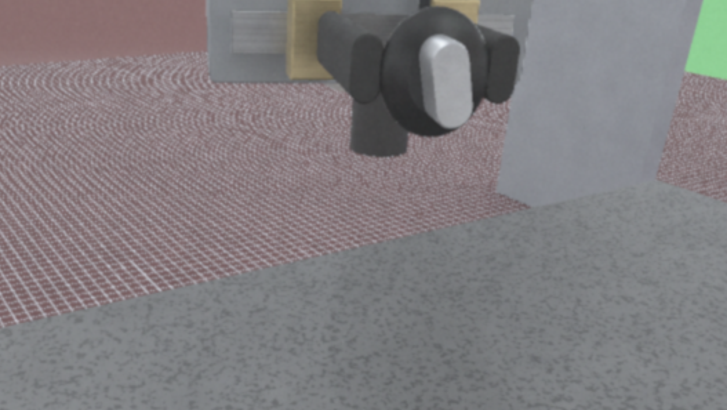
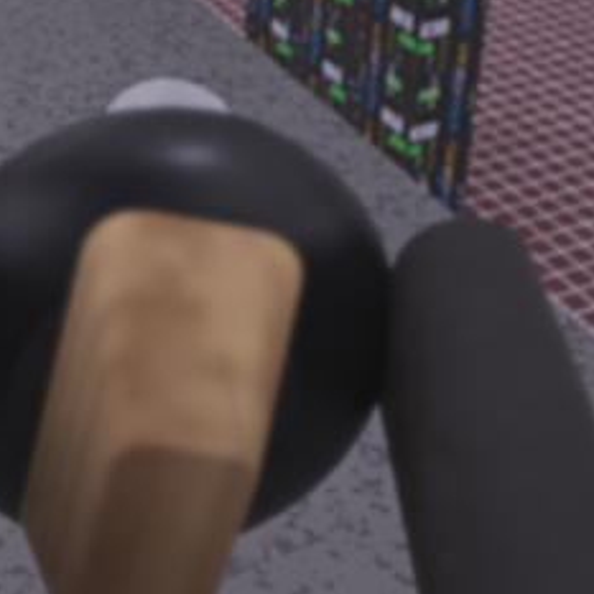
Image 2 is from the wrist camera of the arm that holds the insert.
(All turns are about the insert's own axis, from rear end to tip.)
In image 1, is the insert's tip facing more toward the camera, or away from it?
Toward
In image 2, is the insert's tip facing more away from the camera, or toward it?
Away
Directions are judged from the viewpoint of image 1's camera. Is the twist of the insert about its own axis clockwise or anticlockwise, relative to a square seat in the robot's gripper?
Anticlockwise
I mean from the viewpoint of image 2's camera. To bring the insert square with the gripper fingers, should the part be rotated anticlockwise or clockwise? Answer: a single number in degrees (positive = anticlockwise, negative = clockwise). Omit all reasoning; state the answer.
12.4
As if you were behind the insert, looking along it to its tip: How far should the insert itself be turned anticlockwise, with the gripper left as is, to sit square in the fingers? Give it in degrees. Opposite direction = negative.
12.4
